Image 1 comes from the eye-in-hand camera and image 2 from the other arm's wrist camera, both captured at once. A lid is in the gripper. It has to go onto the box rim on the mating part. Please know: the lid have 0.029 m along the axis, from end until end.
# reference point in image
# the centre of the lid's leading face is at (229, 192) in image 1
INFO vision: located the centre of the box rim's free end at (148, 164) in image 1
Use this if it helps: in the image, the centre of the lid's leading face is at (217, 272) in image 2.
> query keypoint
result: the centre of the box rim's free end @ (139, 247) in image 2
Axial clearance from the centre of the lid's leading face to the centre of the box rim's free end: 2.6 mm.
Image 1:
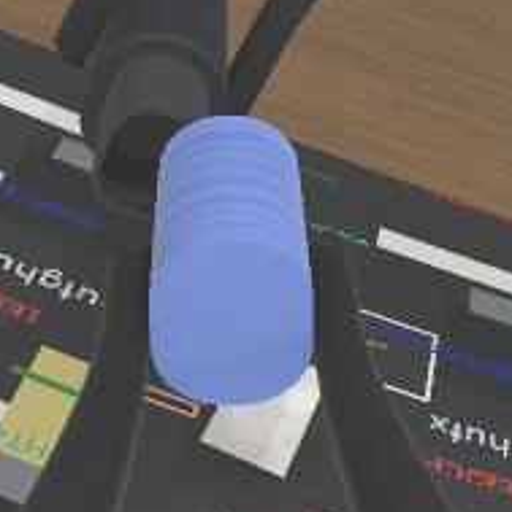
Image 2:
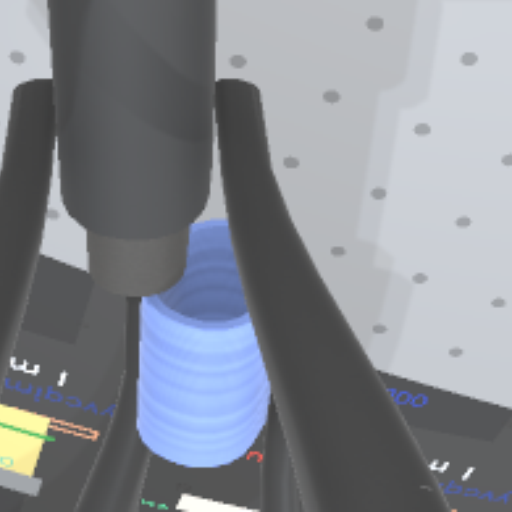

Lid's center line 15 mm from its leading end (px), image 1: (230, 257)
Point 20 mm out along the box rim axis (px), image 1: (139, 262)
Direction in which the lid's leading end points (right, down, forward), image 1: [-0.01, -0.32, 0.95]
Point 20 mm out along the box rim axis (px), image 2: (141, 339)
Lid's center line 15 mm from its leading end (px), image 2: (211, 347)
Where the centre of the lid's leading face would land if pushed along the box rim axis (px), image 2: (218, 259)
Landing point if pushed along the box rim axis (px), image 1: (228, 180)

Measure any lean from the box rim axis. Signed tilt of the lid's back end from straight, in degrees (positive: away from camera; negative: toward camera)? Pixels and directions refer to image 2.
-5°

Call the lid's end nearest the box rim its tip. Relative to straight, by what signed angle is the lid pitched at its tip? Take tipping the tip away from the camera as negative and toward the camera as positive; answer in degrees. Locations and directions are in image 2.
-5°

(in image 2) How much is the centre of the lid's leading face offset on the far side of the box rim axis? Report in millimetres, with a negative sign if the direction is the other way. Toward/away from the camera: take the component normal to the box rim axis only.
-2

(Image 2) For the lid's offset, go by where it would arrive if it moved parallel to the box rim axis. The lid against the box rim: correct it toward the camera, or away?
away

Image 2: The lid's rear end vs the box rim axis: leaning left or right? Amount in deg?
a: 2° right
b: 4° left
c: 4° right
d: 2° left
d

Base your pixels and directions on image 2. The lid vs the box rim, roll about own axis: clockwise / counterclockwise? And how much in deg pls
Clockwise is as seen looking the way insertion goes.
22° counterclockwise

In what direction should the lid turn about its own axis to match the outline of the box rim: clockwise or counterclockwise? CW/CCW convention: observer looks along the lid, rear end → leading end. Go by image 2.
Clockwise

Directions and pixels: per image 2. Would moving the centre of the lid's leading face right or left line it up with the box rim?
Left

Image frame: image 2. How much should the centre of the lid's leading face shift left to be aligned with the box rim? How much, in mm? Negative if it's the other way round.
10
